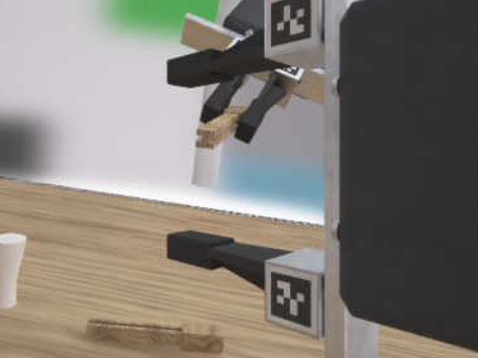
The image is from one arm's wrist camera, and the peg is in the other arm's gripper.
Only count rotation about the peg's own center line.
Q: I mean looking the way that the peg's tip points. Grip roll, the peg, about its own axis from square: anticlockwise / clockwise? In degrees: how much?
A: 18.8° clockwise
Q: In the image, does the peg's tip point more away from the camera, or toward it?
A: Toward
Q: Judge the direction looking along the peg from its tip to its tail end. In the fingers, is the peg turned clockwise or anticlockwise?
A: Anticlockwise
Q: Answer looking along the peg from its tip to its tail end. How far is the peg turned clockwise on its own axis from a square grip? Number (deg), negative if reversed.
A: -18.8
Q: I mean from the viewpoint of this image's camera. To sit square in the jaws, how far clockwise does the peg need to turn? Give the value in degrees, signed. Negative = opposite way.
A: 18.8
